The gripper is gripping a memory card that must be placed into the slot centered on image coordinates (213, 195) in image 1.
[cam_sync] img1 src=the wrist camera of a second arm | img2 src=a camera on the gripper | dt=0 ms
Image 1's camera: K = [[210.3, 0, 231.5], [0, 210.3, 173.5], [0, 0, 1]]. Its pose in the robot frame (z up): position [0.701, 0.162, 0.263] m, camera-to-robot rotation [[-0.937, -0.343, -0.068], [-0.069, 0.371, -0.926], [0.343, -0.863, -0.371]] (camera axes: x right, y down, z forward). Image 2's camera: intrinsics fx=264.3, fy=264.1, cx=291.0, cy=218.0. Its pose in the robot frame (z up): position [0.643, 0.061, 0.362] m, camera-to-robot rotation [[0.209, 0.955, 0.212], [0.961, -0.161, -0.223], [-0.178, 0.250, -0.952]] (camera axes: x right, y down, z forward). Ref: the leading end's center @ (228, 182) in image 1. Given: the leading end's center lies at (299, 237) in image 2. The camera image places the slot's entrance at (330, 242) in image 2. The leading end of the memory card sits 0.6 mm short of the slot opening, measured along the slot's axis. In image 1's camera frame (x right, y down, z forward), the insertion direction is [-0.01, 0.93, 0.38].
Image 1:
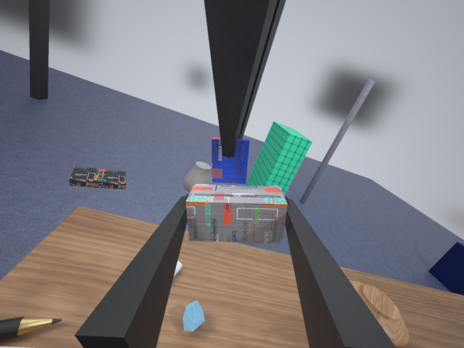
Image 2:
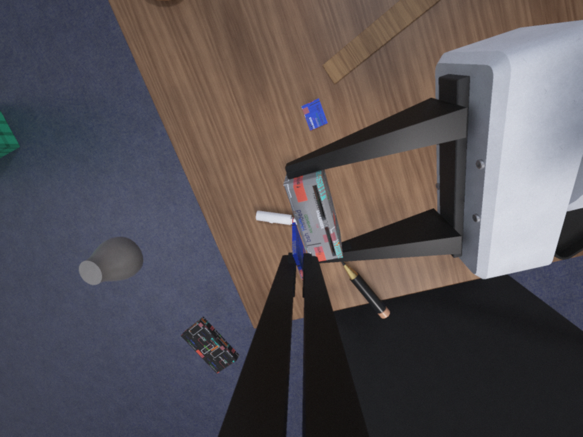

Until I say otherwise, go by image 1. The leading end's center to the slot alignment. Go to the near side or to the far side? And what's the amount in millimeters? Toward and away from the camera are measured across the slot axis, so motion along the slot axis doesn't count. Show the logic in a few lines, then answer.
Image 1: leading end at (228, 182), slot at (213, 195)
Image 2: leading end at (299, 237), slot at (330, 242)
Let g be the gap along the axis, d the offset away from image 1's camera, and s the offset to the right in image 1
s ≈ 10.1 mm
In image 1 it looks 8.7 mm out along the axis: 0.88 g + 0.47 d - 0.02 s = 8.7
In image 2 it looks -19.9 mm across the axis (right is positive): -0.97 d - 0.26 s = -19.9
Solving: g = 0.6 mm, d = 17.8 mm
Final answer: near side, 17.8 mm

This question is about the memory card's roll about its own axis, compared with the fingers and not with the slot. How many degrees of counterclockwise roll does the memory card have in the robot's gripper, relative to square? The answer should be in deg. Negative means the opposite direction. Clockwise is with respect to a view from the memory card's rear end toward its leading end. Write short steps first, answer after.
Across its leading end, its midline runs from (211, 181) to (245, 183)
Square in the fingers, that would run from (213, 178) to (245, 185)
So it's rolled about 17° counterclockwise
Final answer: 17

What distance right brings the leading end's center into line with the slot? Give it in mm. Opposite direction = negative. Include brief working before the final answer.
Leading end at (228, 182), slot at (213, 195)
Gap along the axis ≈ 0.6 mm
Pushed straight in, it lands at (228, 183)
Its miss has a component of 15.1 px right
Scale that way ≈ 1.5 px/mm
Offset = 15.1 / 1.5 = 10.1 mm
Final answer: -10.1

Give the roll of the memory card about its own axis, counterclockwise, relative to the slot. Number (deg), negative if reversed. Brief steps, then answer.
Across its leading end, its midline runs from (211, 181) to (245, 183)
Matched to the slot, that would run from (211, 181) to (245, 183)
So it's rolled about 0°
Final answer: 0

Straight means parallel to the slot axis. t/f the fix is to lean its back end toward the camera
false

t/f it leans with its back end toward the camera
true
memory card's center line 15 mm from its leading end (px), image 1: (229, 163)
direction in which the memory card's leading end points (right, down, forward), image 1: [-0.04, 0.88, 0.48]
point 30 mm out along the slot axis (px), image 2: (332, 276)
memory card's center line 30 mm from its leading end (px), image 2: (300, 268)
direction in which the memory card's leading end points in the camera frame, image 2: [0.00, -0.50, 0.87]
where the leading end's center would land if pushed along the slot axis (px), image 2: (299, 236)
